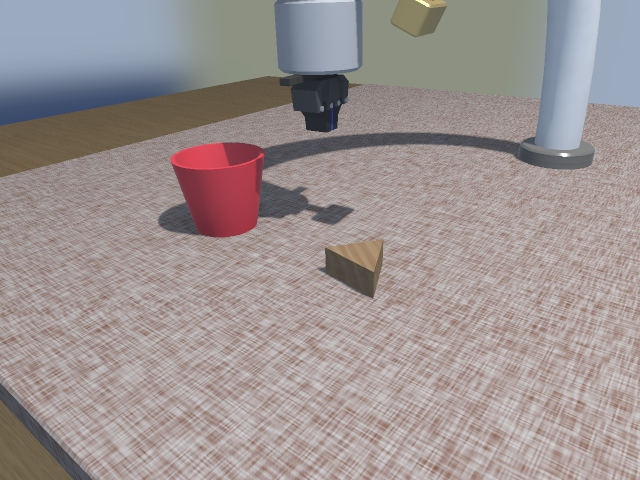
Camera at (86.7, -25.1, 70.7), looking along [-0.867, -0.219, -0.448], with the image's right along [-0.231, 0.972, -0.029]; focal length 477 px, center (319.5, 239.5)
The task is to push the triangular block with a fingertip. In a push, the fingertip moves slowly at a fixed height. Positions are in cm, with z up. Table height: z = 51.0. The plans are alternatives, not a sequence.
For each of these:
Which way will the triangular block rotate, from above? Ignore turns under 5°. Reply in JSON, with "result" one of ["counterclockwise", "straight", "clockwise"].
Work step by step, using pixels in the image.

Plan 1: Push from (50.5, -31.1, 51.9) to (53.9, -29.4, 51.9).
Center of mass: (360, 265)
Path: (355, 244) to (369, 265)
Looking along the push, its line passes 0.9 cm left of the center of mass.
Pushing on the left turns it clockwise.
Answer: {"result": "clockwise"}

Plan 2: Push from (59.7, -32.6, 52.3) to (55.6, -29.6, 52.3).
Center of mass: (360, 265)
Path: (312, 296) to (363, 271)
Looking along the push, its line passes 1.0 cm right of the center of mass.
Pushing on the right turns it counterclockwise.
Answer: {"result": "counterclockwise"}
